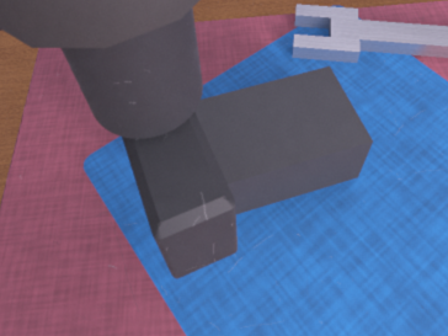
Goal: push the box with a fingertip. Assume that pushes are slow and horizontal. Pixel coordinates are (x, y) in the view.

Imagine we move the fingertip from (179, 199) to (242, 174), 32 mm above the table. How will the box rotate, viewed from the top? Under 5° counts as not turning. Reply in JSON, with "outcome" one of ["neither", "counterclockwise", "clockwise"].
{"outcome": "counterclockwise"}
